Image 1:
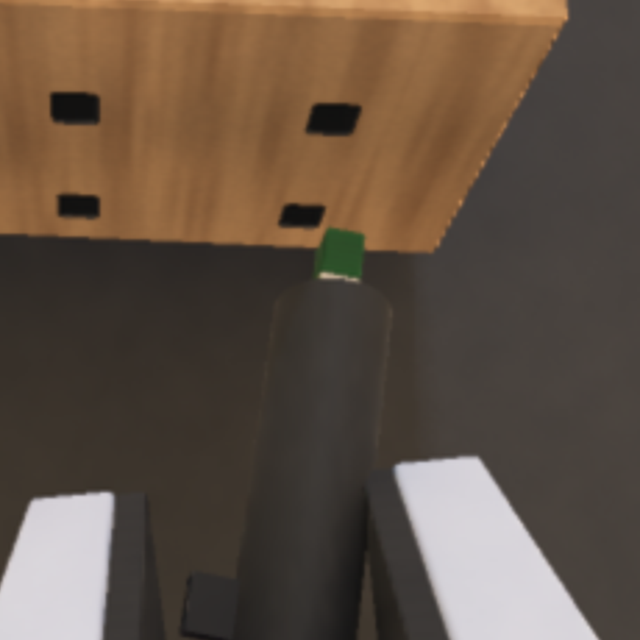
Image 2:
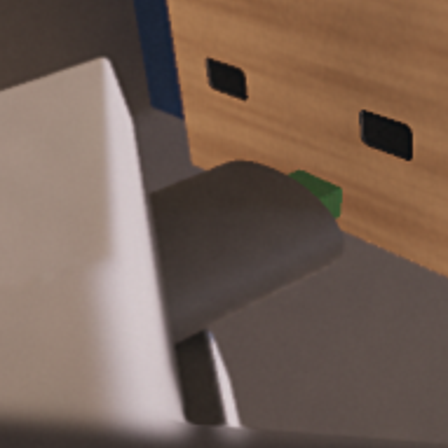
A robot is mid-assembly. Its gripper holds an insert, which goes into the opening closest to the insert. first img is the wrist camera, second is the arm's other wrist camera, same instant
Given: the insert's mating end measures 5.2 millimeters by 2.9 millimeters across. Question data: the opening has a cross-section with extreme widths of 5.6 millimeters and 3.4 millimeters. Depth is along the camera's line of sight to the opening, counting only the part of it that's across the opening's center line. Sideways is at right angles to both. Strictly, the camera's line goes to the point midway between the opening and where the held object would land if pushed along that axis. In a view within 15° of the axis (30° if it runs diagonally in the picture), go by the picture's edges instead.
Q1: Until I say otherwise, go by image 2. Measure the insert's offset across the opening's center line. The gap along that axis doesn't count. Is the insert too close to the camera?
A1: Yes.

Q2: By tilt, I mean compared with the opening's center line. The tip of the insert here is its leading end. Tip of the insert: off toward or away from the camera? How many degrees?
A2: Away, 5°

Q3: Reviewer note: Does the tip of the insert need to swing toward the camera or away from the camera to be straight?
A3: The tip needs to swing 5° toward the camera.

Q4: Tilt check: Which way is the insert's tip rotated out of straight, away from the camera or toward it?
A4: The tip is rotated 5° away from the camera.

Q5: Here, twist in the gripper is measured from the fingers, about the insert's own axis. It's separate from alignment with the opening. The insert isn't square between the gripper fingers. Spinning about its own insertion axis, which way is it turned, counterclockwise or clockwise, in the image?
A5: clockwise

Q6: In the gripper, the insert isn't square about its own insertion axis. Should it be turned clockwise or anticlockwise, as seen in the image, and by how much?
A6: anticlockwise, 8°

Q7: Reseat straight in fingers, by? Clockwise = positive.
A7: -8°

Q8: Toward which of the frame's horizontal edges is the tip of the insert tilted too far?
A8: Toward the bottom edge

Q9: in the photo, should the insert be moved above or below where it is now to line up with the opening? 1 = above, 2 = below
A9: 1

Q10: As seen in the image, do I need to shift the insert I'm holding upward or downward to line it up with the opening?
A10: upward

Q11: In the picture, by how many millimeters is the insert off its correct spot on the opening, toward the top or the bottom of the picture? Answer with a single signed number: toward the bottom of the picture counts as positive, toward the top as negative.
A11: +1.2 mm
